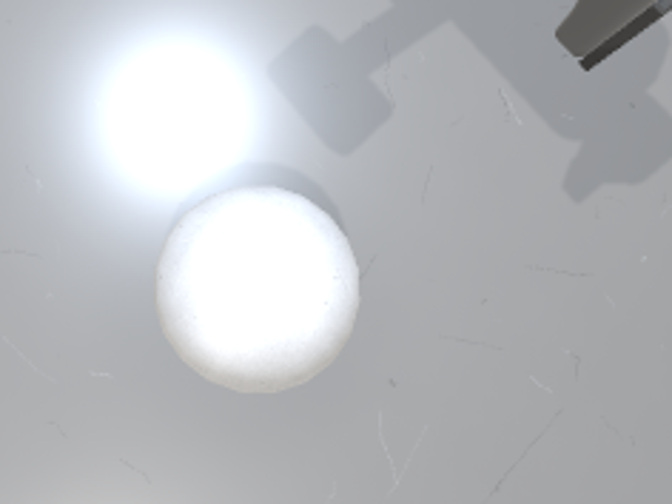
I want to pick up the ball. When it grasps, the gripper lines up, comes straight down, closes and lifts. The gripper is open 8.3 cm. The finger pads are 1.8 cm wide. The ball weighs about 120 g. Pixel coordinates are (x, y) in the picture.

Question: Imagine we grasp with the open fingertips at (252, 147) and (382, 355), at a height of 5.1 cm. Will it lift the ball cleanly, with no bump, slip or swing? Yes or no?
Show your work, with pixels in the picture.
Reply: Way in: clear.
The fingers overlap it by 1.8 cm from their tips.
They meet a corner or a slope.
That's too steep for friction to hold.
Answer: No
